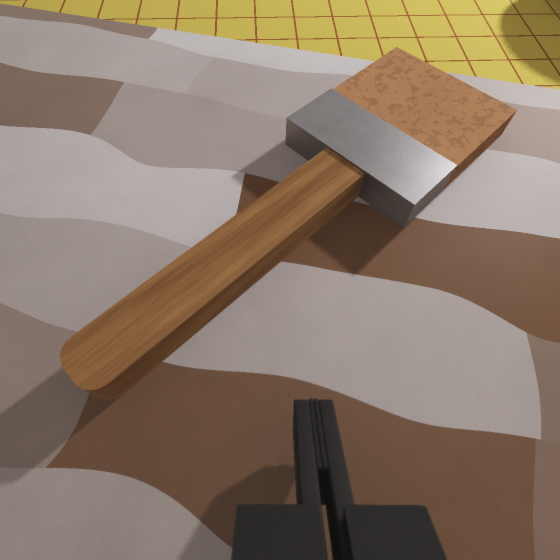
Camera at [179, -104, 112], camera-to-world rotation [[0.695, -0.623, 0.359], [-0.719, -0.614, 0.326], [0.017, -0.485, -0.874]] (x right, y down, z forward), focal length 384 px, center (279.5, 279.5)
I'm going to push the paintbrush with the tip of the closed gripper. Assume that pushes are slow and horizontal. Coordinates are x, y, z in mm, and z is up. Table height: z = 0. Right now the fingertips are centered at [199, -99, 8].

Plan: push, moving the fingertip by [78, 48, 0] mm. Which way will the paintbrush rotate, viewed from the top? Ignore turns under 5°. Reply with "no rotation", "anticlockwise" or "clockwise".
no rotation

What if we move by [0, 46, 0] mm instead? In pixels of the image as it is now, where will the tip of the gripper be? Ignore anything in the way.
[197, 302]
